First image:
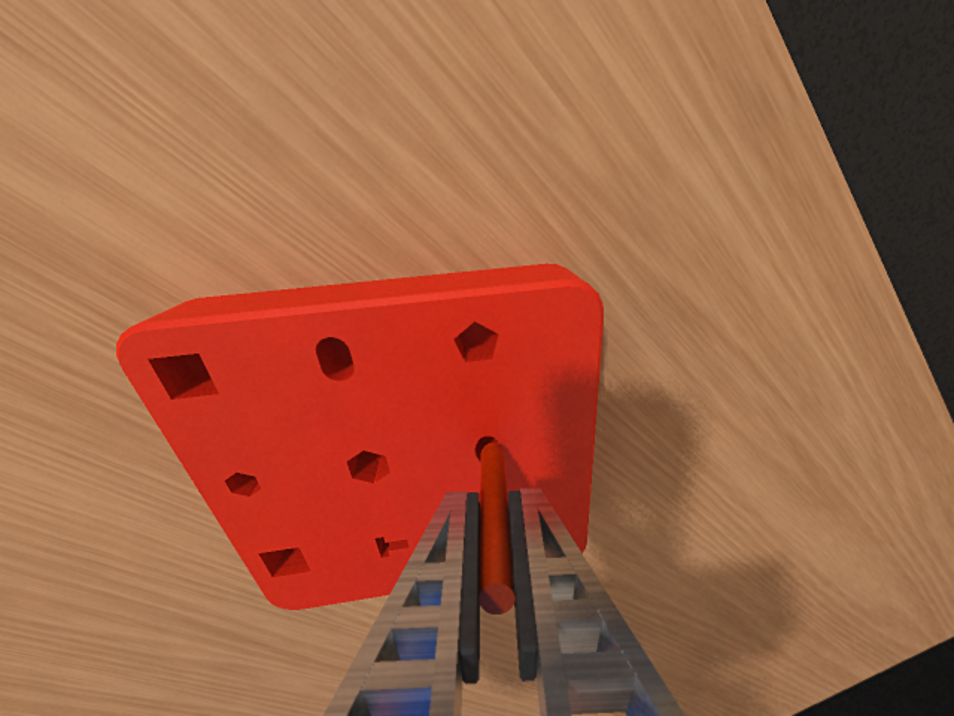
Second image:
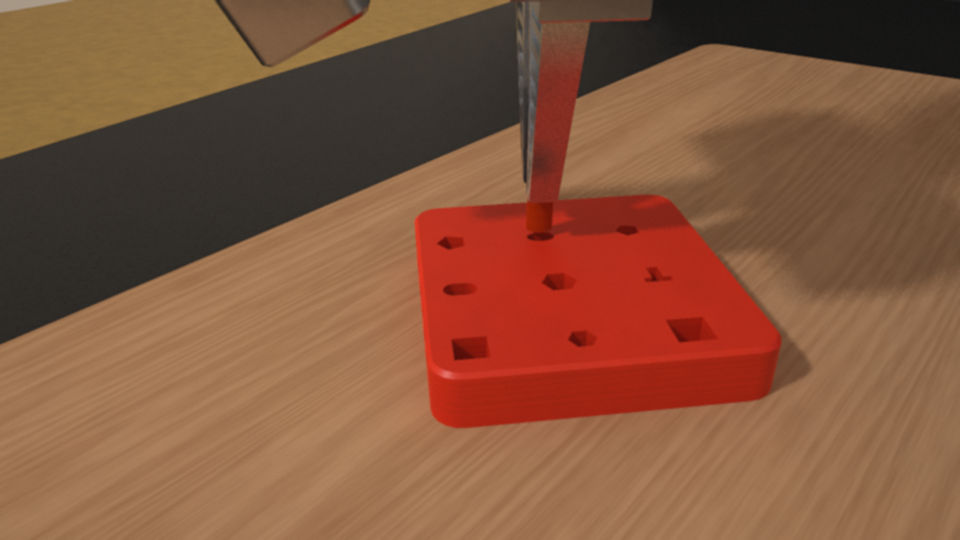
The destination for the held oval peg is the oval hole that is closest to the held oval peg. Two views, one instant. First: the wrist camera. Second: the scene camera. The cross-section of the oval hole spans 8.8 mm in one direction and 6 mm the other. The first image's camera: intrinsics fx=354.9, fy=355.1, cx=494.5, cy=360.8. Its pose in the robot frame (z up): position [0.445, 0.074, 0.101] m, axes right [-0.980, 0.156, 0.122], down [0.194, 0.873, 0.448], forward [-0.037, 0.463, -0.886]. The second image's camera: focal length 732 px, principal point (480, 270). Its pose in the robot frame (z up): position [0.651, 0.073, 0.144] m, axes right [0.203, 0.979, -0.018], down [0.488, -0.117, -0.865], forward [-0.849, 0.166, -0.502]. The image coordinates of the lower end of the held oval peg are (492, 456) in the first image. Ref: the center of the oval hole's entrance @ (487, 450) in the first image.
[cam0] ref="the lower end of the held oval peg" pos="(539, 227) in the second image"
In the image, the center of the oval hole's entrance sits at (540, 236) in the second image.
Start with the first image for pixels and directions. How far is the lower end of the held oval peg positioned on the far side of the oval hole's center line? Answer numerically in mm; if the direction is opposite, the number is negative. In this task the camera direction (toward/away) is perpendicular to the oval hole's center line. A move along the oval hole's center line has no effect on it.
-0.4
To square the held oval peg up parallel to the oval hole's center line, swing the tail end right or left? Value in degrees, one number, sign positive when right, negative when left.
+5.5
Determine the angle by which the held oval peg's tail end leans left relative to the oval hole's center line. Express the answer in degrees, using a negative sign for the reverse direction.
+5.5
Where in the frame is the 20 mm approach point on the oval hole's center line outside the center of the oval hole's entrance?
(498, 519)
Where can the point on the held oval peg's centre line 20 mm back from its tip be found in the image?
(494, 530)
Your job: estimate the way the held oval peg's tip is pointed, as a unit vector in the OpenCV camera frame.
[-0.03, -0.46, 0.89]
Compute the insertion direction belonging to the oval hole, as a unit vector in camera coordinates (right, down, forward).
[-0.12, -0.45, 0.89]
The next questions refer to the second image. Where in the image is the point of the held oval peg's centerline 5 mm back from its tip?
(539, 214)
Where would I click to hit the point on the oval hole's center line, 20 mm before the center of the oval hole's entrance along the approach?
(542, 179)
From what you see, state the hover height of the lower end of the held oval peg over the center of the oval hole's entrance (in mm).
2.8
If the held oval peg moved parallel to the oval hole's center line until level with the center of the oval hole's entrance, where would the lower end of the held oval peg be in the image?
(538, 235)
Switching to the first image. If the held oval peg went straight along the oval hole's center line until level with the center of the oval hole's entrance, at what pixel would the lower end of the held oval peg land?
(491, 449)
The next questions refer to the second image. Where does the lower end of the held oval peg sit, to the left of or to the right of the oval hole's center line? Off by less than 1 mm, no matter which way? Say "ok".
ok
